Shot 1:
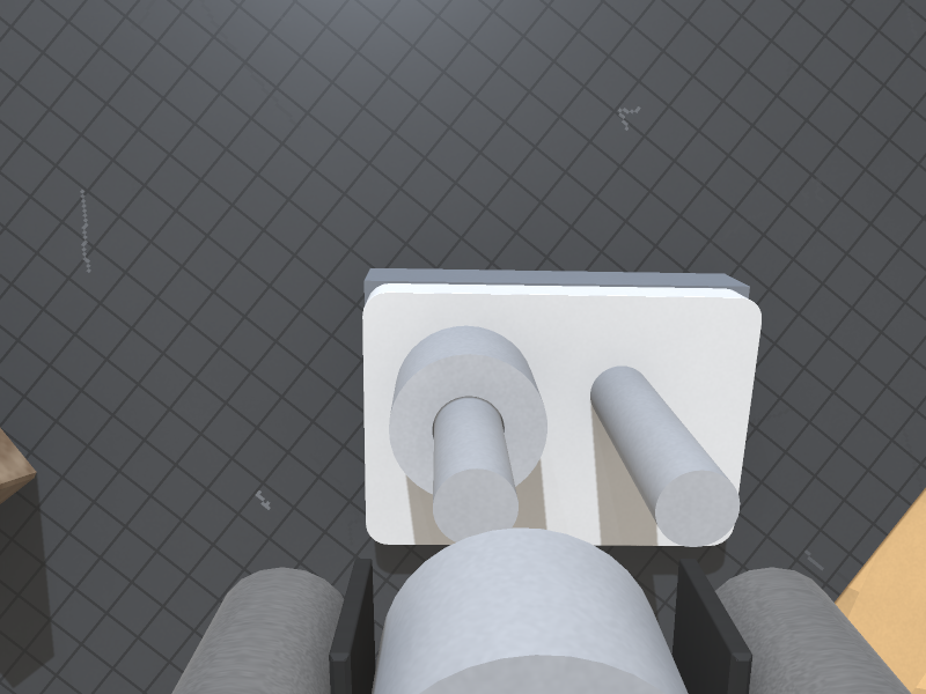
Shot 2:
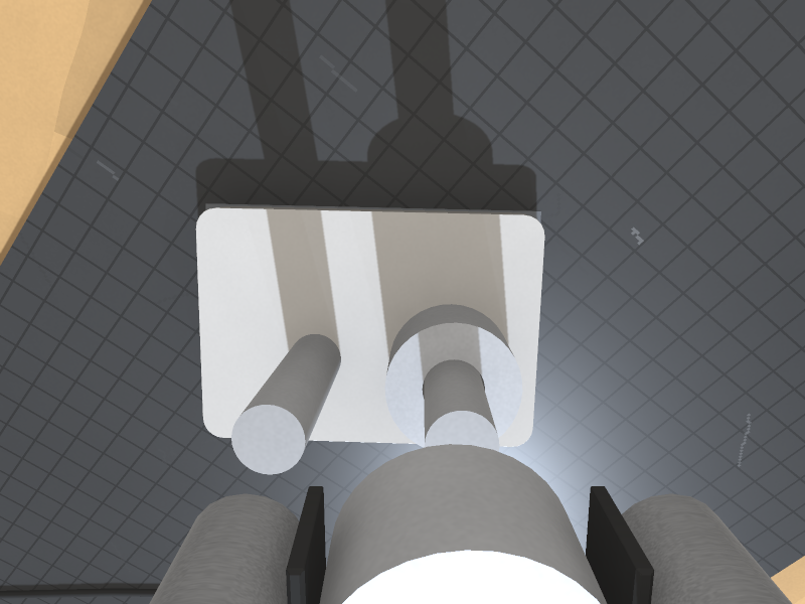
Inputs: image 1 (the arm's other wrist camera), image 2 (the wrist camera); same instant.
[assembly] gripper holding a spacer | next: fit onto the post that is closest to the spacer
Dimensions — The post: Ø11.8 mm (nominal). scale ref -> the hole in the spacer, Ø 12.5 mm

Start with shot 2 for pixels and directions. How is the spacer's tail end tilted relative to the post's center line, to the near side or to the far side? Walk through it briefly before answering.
If it were straight, the spacer would be seen about 32° from end-on
It's seen about 35° from end-on
Its tail end leans 35 - 32 = 3° to the far side, so its leading end points to the near side
So: Far side
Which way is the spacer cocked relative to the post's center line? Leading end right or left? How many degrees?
1° left
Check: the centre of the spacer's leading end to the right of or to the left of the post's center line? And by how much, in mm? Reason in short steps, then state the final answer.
Leading end at [451, 554], post at [461, 446]
Gap along the axis ≈ 30.0 mm
Pushed straight on, it lands at [443, 446]
Its miss has a component of 18.7 px left
Scale that way ≈ 6.36 px/mm
Offset = 18.7 / 6.36 = 2.9 mm
So: 2.9 mm left
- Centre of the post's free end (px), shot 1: [475, 508]
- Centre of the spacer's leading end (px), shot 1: [519, 653]
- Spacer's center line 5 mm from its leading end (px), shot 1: [523, 687]
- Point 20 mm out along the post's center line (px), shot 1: [483, 595]
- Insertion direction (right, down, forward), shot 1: [-0.03, -0.28, 0.96]
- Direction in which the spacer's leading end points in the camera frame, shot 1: [0.00, -0.23, 0.97]
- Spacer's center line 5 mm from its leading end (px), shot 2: [455, 583]
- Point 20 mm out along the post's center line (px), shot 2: [471, 509]
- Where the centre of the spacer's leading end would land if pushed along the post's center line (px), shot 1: [497, 506]
